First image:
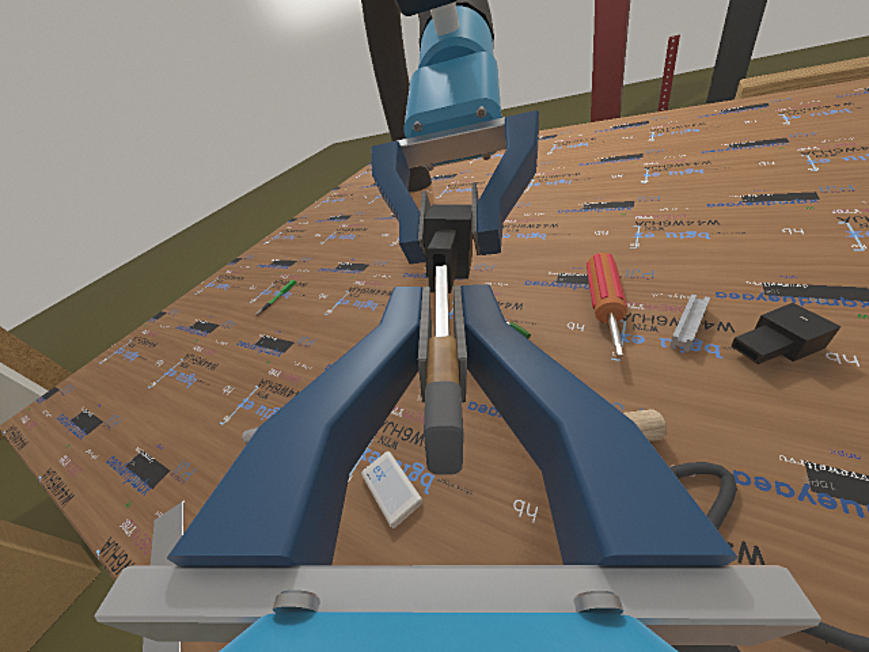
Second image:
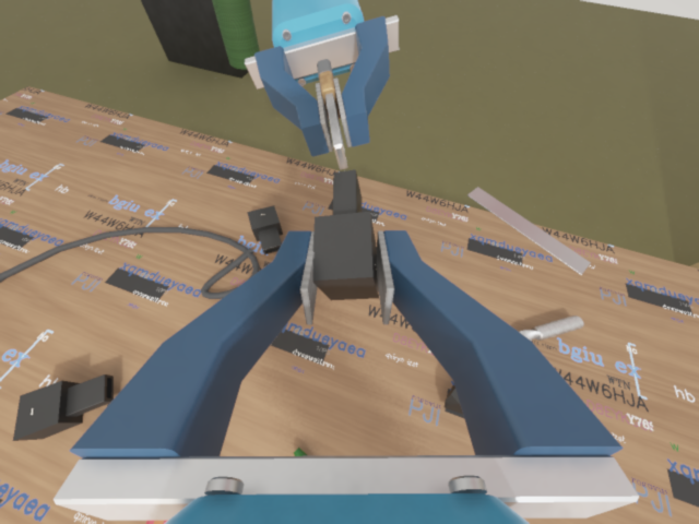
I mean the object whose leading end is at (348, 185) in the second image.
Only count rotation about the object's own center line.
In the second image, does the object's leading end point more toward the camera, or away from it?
away

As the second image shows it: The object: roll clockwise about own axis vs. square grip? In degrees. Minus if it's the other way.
-10

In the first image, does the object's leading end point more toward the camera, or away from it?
toward

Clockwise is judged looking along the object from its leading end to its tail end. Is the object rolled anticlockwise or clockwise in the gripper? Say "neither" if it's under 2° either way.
clockwise
